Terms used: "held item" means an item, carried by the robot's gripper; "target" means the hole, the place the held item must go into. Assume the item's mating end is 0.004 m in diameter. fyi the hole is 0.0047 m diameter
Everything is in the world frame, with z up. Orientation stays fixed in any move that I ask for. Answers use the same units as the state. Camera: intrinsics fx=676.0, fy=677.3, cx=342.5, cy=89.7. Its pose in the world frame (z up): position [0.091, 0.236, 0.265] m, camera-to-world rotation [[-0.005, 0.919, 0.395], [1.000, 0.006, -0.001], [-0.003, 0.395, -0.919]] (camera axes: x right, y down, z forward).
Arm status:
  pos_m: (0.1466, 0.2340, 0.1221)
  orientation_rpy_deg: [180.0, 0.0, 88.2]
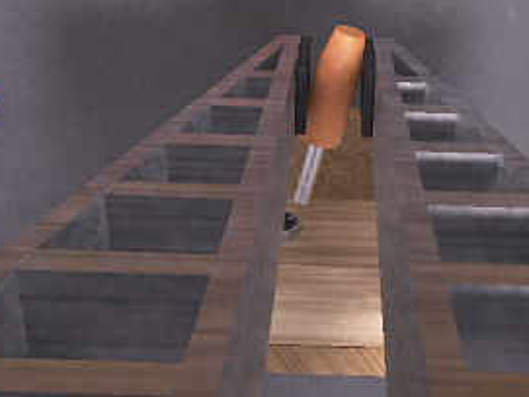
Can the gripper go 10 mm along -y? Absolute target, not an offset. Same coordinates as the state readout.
(0.1466, 0.2240, 0.1221)
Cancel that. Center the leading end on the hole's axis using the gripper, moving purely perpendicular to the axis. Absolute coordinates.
(0.1464, 0.2289, 0.1193)
